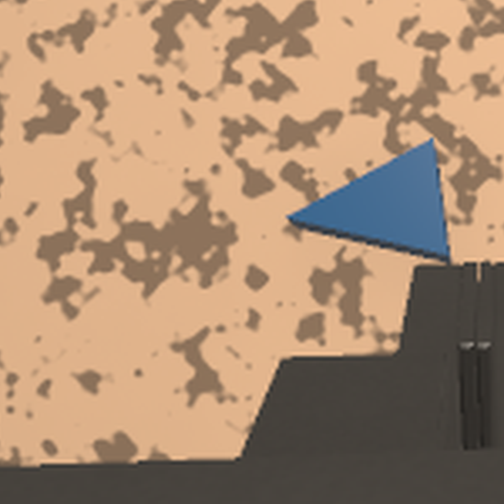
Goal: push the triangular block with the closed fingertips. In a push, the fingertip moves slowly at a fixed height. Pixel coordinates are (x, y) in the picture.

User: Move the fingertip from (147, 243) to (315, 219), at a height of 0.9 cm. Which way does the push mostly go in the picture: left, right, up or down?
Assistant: right

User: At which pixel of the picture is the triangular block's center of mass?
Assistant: (392, 209)

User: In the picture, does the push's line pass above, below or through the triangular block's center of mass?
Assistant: Through it

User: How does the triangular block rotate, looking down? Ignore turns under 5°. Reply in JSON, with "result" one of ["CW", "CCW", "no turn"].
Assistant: {"result": "no turn"}
